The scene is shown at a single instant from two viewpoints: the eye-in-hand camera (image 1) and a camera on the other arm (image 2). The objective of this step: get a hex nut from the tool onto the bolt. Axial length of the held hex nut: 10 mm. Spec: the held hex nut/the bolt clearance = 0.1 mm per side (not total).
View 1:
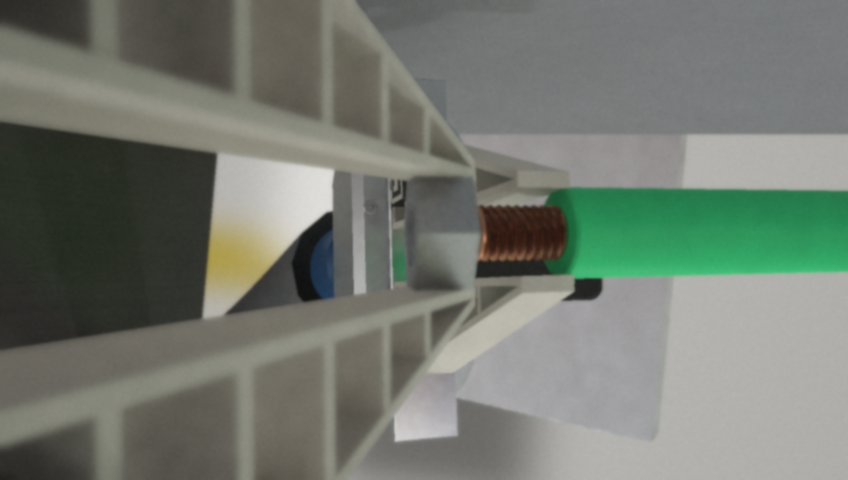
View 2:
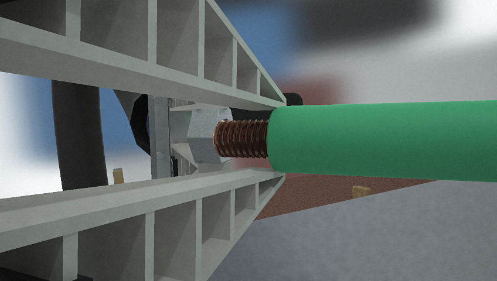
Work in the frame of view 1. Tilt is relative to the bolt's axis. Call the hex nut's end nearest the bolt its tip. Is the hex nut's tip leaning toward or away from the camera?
It's leaning toward the camera.
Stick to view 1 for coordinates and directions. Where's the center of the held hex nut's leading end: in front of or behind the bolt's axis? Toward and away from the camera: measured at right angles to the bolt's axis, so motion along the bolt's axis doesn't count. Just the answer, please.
In front
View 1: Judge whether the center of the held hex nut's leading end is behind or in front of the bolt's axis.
In front
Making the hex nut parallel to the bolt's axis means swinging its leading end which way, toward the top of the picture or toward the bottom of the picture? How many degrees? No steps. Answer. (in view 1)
0°
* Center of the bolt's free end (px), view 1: (473, 233)
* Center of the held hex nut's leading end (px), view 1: (467, 233)
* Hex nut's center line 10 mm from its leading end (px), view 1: (411, 233)
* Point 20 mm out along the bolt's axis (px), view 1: (377, 233)
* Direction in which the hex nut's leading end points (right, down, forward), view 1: [0.99, 0.00, 0.14]
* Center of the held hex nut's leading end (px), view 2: (226, 135)
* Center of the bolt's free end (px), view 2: (221, 138)
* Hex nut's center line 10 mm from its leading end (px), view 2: (201, 135)
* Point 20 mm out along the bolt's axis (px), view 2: (168, 138)
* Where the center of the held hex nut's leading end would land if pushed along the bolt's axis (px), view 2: (242, 135)
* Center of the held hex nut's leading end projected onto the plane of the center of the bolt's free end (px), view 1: (500, 233)
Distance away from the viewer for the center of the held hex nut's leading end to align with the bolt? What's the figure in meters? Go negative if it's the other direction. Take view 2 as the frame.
-0.0160
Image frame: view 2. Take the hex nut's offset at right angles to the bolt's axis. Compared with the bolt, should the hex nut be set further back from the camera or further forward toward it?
Further forward
